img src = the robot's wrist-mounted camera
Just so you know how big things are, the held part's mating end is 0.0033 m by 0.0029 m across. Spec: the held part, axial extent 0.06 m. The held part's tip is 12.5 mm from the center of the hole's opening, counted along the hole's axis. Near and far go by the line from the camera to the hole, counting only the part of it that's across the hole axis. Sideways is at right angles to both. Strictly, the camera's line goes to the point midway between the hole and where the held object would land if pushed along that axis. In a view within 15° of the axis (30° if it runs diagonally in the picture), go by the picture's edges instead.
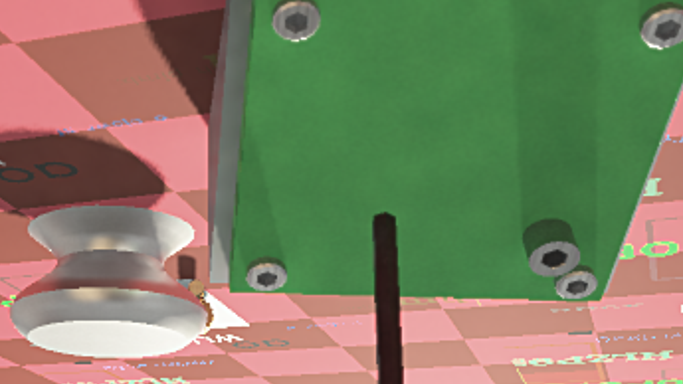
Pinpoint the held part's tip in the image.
[383, 218]
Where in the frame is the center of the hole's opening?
[554, 259]
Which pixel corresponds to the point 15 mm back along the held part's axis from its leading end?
[387, 310]
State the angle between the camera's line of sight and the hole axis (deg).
48
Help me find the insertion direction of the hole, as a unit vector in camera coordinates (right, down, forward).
[0.04, -0.66, 0.75]
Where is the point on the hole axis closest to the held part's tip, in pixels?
[574, 322]
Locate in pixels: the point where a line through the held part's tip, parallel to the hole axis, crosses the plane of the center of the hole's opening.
[372, 156]
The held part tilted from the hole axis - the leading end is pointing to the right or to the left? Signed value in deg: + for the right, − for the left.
+6
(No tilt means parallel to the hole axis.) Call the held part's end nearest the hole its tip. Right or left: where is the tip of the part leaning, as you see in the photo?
right
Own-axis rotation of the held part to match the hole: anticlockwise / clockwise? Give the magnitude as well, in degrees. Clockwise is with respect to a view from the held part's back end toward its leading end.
Hard to tell from this view: probably between 8 deg clockwise and 23 deg anticlockwise. A closer look or another angle would help.
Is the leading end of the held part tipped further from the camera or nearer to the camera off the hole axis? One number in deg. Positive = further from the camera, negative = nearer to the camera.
-4
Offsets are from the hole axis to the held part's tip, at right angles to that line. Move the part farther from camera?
Yes
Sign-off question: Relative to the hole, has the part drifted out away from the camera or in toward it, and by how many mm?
In toward the camera, 28.6 mm
